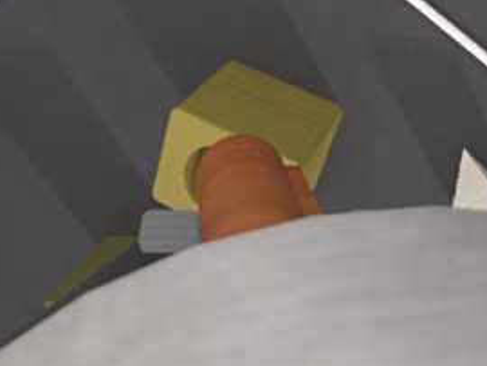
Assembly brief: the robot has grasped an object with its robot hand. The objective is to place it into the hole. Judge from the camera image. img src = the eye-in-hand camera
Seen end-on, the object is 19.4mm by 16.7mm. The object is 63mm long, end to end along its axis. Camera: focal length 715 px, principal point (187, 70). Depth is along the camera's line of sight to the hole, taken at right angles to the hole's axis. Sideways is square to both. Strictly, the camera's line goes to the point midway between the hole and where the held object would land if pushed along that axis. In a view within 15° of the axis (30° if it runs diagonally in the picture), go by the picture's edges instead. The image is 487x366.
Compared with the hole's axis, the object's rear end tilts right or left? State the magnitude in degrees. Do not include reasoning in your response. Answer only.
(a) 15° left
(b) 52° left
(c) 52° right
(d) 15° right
d
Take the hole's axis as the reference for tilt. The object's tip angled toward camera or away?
away
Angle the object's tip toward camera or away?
toward
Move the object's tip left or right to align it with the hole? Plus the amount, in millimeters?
Left, 2.1 mm
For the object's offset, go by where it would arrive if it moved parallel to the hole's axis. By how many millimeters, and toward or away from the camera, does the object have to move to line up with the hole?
18.1 mm away from the camera.
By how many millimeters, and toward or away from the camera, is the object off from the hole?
18.1 mm toward the camera.
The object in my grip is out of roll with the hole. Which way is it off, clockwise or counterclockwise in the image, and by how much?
Counterclockwise, by 16°.
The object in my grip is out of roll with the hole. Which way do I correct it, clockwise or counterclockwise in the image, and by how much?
Clockwise, by 16°.
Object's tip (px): (241, 176)
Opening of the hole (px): (221, 184)
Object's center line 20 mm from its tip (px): (250, 218)
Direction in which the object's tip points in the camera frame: [0.00, -0.20, 0.98]
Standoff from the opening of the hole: 16.3 mm
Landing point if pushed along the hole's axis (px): (271, 138)
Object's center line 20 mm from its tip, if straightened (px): (194, 233)
